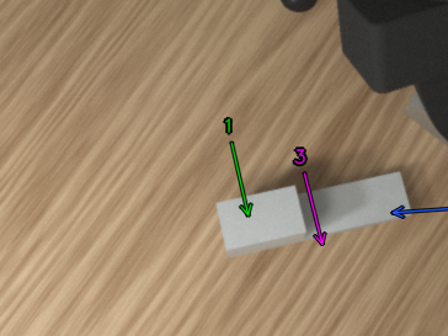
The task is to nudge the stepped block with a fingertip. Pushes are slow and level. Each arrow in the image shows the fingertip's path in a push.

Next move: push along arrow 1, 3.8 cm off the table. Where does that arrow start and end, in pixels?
From (231, 142) to (248, 215)

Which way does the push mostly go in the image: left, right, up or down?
down

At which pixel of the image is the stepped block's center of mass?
(288, 218)

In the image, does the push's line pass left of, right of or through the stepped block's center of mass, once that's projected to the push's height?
Left of it

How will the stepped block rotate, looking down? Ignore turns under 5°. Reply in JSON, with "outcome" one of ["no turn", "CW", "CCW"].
{"outcome": "CCW"}
